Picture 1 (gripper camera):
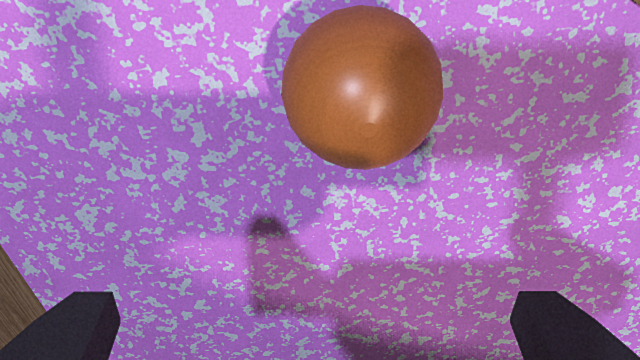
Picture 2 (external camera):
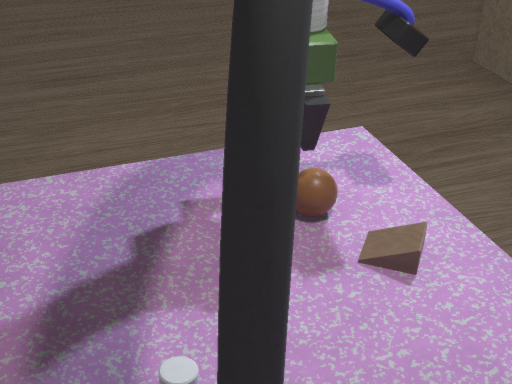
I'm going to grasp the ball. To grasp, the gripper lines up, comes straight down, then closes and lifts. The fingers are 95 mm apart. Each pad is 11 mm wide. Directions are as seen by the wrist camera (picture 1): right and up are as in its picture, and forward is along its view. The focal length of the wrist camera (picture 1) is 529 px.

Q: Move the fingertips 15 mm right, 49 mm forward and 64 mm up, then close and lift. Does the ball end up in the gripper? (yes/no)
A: yes

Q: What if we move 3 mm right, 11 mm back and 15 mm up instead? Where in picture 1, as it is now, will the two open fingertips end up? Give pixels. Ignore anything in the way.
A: [108, 247] and [545, 247]

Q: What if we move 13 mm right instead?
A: [172, 305] and [568, 304]

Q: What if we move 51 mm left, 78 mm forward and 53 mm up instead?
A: [60, 119] and [309, 121]

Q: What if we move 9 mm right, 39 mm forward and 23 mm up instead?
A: [193, 202] and [496, 203]

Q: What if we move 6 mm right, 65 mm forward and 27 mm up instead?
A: [203, 186] and [465, 187]

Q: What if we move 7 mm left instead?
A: [86, 305] and [484, 304]

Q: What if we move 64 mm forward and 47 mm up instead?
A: [185, 131] and [449, 133]
